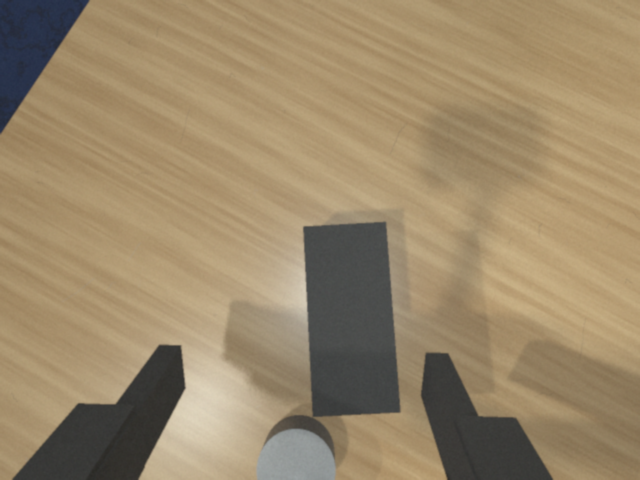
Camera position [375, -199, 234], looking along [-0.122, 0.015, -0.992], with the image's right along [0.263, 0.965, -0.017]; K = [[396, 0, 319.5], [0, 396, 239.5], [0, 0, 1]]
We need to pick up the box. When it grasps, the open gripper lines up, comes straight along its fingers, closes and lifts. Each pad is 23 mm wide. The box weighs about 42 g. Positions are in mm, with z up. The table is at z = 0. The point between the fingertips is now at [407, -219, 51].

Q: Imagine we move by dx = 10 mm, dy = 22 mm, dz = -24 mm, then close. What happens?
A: It's held firmly, and lifts cleanly.

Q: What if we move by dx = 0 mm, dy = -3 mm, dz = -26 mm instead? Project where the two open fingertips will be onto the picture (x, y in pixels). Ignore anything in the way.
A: [197, 357] and [405, 363]

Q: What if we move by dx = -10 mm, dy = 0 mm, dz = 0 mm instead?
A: [179, 343] and [416, 350]
